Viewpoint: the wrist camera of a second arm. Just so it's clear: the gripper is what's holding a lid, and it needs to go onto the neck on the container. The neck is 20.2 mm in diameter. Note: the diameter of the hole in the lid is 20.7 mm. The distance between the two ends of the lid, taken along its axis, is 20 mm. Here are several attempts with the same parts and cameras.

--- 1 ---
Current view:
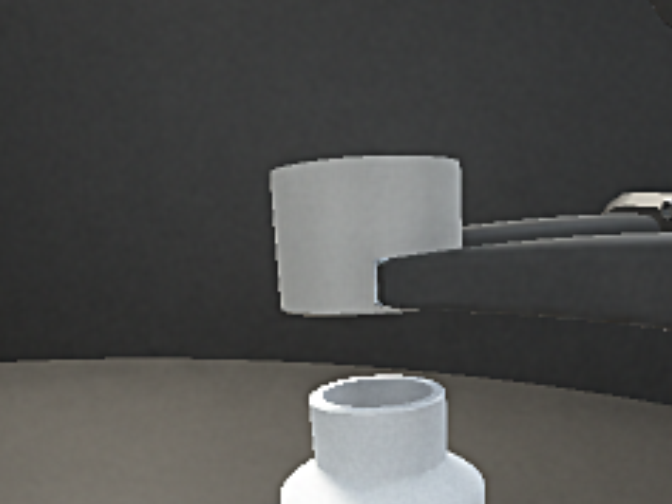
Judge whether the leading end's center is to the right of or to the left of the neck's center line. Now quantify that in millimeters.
0.0 mm

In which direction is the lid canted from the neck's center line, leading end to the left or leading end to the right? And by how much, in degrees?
0°

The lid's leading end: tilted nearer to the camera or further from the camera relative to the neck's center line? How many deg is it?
0°
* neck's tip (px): (377, 391)

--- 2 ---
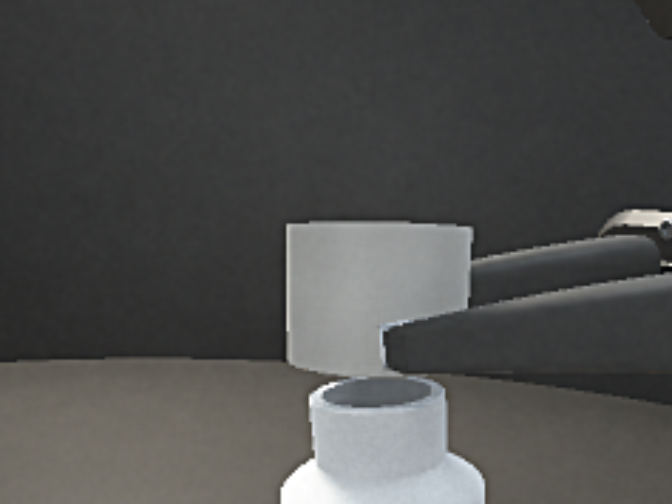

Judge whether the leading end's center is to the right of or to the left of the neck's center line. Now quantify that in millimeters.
0.1 mm right

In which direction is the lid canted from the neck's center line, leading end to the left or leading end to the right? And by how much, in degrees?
4° left

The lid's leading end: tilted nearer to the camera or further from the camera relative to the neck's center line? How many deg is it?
1° nearer
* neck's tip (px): (377, 391)

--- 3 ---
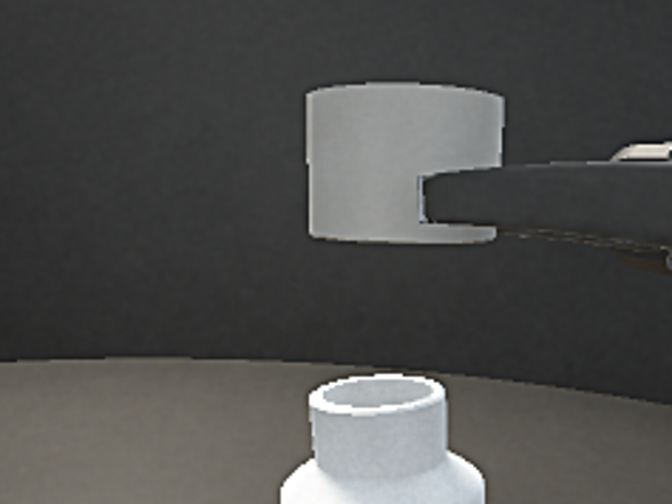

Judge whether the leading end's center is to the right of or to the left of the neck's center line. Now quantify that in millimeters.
4.7 mm right

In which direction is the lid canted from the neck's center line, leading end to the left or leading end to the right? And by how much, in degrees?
4° left

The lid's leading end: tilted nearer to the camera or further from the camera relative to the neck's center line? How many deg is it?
5° further
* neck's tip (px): (377, 391)

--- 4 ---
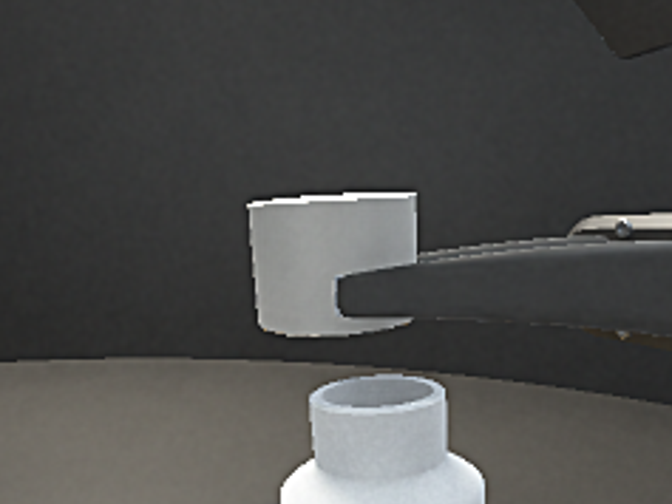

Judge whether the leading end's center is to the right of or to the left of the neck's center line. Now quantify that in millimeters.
5.3 mm left

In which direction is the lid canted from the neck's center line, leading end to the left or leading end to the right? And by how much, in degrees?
1° left

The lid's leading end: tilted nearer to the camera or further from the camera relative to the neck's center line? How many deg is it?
4° further
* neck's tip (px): (377, 391)

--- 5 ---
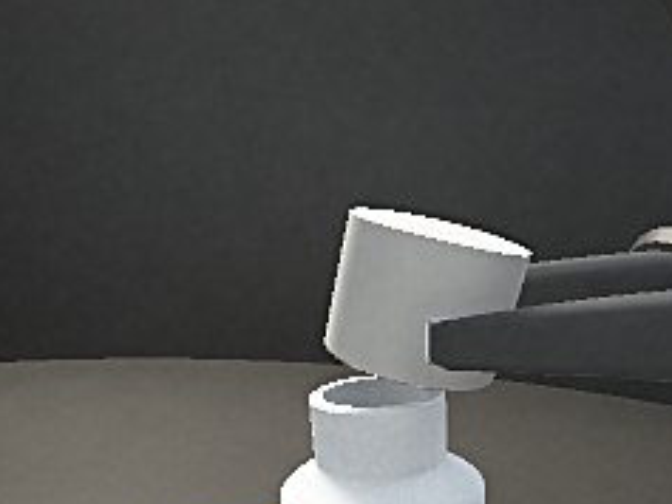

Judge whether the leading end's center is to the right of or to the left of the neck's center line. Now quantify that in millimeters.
5.0 mm right

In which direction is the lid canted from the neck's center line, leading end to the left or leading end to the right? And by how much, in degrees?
15° left

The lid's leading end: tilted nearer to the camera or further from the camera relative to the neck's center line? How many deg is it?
6° further
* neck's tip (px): (377, 391)

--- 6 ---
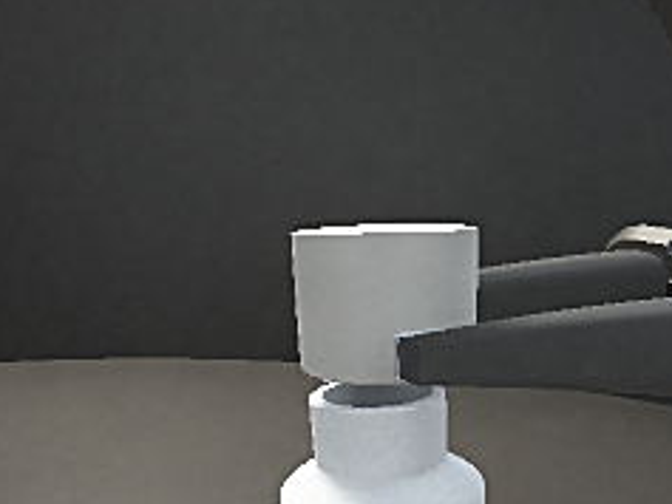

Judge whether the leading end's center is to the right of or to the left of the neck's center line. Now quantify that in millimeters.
1.9 mm right

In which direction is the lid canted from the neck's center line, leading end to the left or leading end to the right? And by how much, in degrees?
1° left

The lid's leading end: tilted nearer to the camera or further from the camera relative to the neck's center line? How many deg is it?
2° further
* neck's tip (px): (377, 391)

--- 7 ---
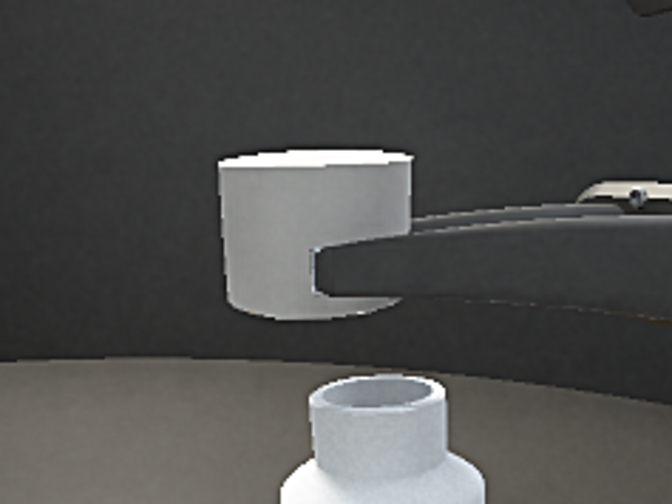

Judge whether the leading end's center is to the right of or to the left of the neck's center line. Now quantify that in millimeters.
7.7 mm left

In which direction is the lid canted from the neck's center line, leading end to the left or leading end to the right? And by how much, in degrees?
3° left

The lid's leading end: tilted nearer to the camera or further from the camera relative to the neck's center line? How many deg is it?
11° further
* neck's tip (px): (377, 391)
